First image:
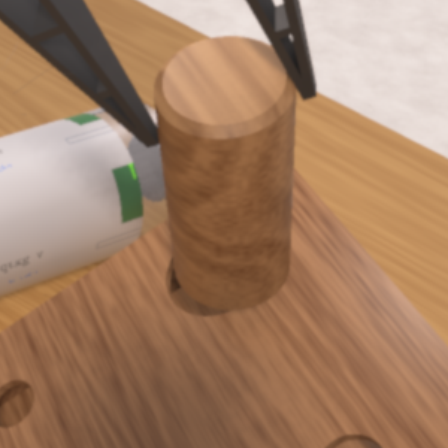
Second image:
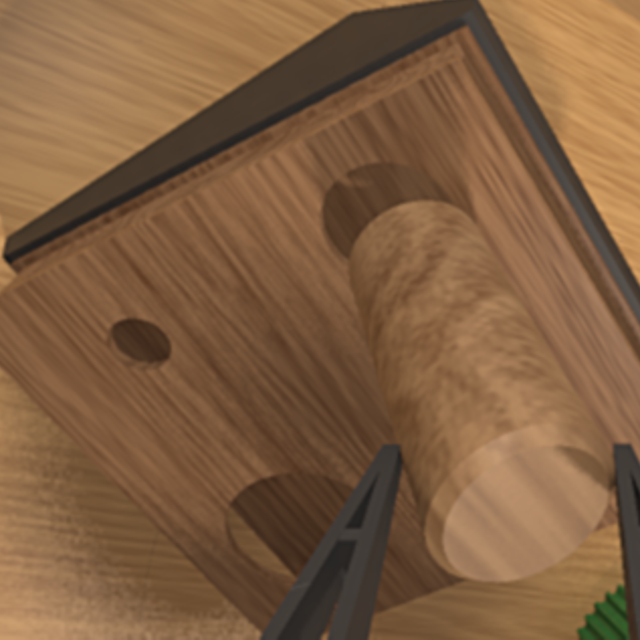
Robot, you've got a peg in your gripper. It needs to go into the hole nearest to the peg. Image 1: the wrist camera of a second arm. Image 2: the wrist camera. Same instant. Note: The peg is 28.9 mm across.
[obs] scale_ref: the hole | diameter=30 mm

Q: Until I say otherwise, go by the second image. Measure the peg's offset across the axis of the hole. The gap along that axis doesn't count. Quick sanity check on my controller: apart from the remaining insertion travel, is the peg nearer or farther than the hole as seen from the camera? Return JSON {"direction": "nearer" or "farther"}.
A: {"direction": "farther"}
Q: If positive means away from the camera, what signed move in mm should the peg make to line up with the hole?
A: -2.6 mm
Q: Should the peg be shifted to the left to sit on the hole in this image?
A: Yes
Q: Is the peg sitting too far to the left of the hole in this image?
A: No
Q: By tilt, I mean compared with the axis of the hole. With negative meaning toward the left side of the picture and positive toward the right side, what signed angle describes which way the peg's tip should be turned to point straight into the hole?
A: +20°
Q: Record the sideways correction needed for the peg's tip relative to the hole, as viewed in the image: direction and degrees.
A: Right, 20°
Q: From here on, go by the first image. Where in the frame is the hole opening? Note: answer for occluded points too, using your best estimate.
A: [217, 267]
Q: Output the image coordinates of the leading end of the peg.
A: [231, 266]
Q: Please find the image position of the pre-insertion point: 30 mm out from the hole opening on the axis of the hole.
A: [170, 204]
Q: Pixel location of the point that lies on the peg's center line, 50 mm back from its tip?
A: [226, 143]
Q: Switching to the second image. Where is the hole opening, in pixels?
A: [389, 224]
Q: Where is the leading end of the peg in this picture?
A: [415, 256]
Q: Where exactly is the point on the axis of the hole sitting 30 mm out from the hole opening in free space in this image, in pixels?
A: [362, 305]
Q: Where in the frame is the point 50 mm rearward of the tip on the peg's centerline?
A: [485, 415]
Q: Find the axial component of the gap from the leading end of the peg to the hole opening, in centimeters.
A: 0.56 cm
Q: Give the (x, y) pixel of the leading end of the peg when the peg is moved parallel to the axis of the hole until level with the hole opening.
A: [418, 243]
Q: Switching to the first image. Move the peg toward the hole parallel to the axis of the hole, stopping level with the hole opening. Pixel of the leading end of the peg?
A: [239, 278]
